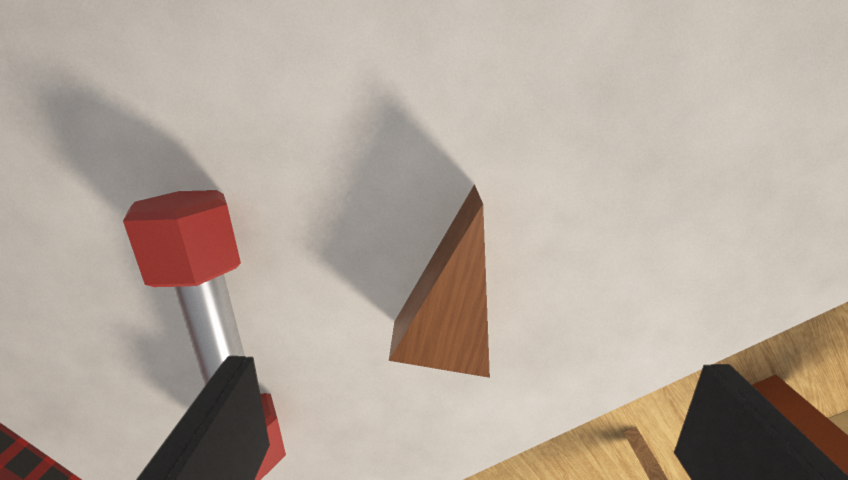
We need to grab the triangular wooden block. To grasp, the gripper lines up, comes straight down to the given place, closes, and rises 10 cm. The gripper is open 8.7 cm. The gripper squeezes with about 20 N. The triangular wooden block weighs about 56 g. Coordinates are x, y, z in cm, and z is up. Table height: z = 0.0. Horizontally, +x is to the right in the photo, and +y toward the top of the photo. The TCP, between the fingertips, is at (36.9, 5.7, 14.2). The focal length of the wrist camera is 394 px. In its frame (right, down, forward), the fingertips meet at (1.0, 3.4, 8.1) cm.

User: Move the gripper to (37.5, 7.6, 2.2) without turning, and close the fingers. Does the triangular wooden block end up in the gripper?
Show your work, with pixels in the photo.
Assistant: Open fingertips: (370, 177) and (555, 179)
Their height above the table: 2.2 cm
Way in: clear.
The fingers overlap it by 1.4 cm from their tips.
Width at the pads: 0.1 cm
Once gripped, the pads press on it about 15° from head-on.
Weight: about 56 g
Center of mass: (450, 301), 6.0 cm horizontally from the middle of where it's gripped
The pads can hold that.
Answer: Yes

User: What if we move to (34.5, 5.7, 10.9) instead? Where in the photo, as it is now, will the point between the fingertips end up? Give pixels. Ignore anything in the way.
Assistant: (378, 315)

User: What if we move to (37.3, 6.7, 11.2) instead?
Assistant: (478, 288)

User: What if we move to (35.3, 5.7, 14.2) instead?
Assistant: (398, 405)
